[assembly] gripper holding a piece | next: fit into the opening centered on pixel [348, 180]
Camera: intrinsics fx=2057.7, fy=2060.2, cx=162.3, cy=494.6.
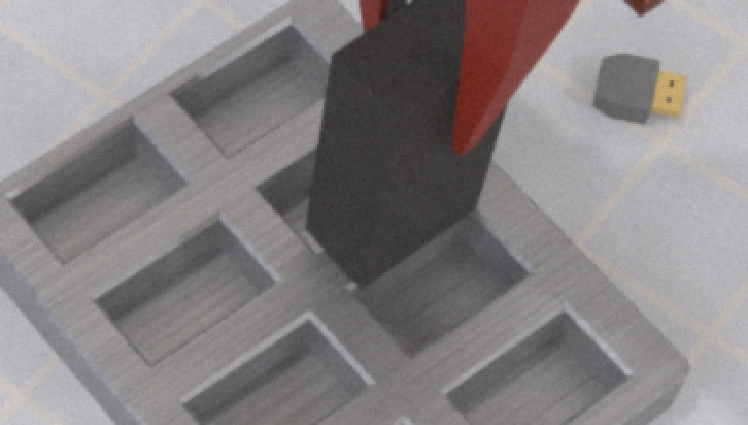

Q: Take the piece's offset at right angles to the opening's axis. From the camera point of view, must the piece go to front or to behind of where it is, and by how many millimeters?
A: To behind, 12.3 mm
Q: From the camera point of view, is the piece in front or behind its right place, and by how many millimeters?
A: In front, 12.3 mm
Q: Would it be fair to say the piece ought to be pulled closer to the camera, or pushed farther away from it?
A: pushed
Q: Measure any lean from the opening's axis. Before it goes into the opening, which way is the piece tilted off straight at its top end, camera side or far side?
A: Camera side
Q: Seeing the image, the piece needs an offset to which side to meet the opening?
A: The left
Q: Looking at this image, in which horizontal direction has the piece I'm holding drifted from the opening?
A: To the right.
